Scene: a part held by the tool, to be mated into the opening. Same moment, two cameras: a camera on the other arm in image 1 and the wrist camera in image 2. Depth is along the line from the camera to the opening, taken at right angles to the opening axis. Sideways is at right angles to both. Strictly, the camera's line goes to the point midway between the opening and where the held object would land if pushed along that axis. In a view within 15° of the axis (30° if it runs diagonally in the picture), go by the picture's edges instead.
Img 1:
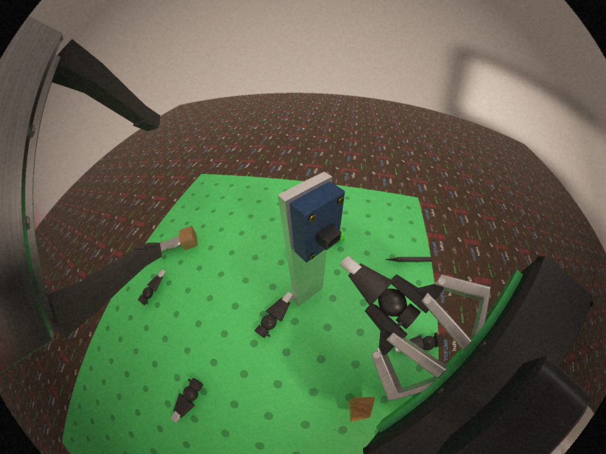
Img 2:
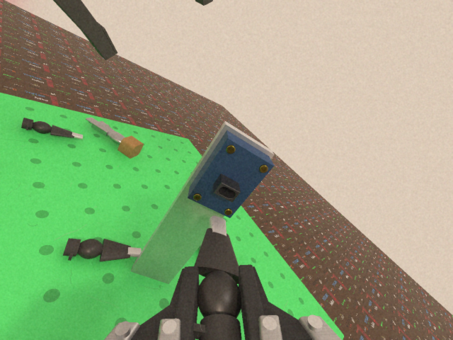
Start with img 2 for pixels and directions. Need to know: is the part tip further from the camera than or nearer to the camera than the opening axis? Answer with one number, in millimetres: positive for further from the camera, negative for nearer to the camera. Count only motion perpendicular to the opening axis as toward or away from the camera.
13

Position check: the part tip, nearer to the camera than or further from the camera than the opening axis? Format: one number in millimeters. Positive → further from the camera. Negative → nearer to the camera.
13

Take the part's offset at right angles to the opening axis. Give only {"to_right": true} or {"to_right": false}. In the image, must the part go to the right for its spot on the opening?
{"to_right": true}

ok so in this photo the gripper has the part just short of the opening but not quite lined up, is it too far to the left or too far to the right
too far to the left
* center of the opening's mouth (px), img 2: [227, 193]

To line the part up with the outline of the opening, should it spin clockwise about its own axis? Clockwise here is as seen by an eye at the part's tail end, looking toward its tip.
yes

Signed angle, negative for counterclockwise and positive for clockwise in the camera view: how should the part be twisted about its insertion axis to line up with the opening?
6°
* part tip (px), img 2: [217, 220]

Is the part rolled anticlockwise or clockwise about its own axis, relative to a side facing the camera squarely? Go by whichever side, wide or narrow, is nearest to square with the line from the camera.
clockwise
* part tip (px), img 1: [344, 260]
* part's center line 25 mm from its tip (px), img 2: [218, 251]
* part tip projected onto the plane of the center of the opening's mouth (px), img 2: [217, 208]
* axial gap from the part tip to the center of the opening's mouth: 11 mm
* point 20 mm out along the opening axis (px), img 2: [228, 212]
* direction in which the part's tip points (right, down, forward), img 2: [-0.03, -0.49, 0.87]
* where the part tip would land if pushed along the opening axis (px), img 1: [334, 251]
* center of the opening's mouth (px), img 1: [334, 241]
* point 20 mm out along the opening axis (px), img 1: [354, 258]

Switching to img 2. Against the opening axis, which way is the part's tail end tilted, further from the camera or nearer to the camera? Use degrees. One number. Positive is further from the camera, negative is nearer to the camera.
0

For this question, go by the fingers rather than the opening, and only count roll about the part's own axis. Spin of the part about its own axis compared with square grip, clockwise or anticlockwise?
clockwise
